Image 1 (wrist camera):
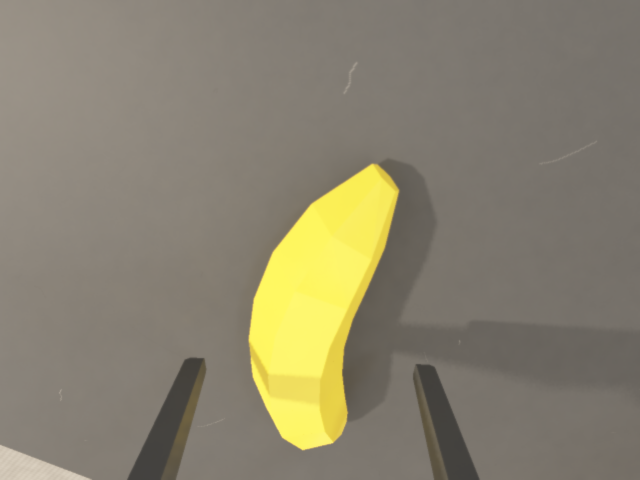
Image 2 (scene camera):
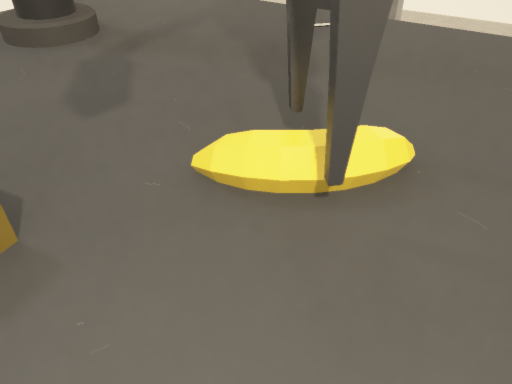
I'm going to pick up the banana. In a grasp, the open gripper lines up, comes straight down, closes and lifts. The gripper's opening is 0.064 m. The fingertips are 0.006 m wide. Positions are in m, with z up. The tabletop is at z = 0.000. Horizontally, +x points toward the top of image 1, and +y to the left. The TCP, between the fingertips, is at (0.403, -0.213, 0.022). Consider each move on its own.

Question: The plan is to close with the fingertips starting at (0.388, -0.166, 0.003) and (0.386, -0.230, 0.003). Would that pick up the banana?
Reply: Yes.

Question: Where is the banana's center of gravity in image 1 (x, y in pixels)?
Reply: (310, 342)

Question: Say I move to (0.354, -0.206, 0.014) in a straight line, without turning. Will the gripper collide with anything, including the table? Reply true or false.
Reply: false
